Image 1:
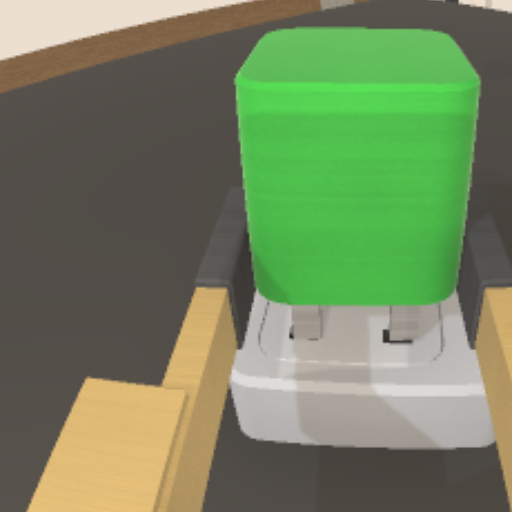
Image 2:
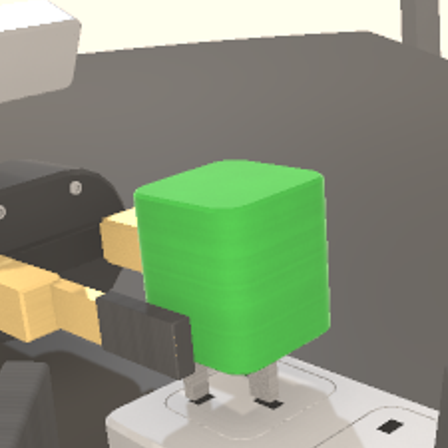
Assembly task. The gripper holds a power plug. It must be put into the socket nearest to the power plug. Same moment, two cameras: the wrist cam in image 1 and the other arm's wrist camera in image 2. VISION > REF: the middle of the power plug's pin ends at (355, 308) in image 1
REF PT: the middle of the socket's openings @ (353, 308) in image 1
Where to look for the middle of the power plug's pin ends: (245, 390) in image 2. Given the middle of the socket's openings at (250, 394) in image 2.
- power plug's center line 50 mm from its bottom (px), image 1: (357, 120)
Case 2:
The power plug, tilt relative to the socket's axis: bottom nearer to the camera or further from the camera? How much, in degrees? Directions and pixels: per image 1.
0 degrees
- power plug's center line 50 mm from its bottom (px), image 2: (232, 231)
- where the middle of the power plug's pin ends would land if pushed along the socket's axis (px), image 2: (246, 393)
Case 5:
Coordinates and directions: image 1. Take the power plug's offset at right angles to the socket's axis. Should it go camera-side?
No.
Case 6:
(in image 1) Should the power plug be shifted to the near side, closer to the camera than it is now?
No
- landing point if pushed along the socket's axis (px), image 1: (355, 312)
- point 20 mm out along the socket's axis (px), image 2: (246, 334)
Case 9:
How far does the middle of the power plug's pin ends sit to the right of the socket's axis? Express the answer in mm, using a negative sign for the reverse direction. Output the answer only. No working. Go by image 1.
0
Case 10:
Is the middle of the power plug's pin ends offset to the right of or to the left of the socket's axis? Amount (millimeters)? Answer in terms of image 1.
0 mm
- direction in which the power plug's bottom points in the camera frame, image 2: [0.07, 0.93, 0.36]
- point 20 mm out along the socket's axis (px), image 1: (353, 244)
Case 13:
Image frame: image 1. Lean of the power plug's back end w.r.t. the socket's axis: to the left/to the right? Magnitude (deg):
0 degrees
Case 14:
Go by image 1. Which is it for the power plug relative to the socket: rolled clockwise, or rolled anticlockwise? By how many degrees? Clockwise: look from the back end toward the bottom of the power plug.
anticlockwise, 3 degrees
